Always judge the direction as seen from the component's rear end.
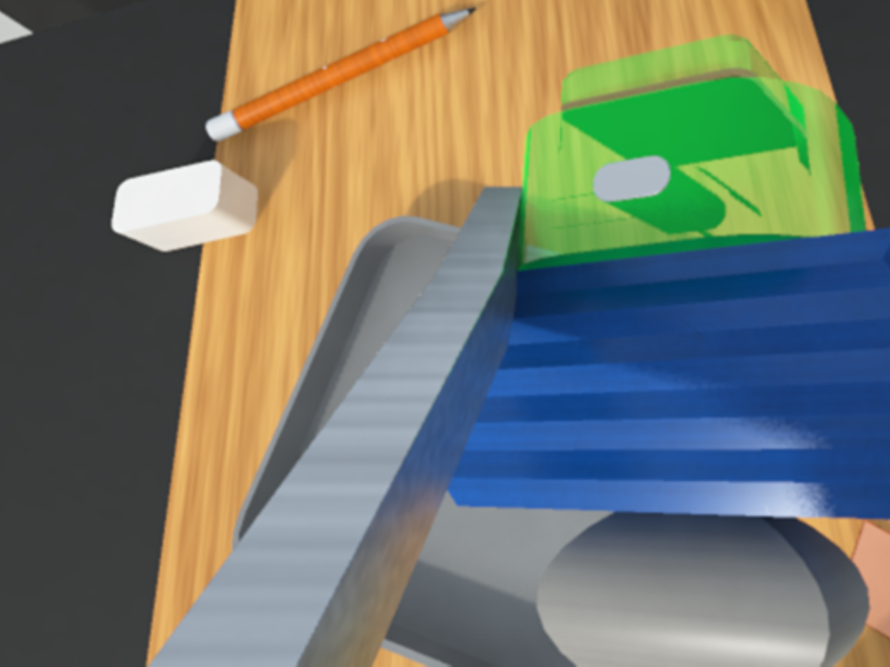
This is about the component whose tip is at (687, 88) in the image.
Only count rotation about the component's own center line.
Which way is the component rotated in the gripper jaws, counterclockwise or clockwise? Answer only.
Counterclockwise
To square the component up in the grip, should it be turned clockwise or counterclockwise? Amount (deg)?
27° clockwise
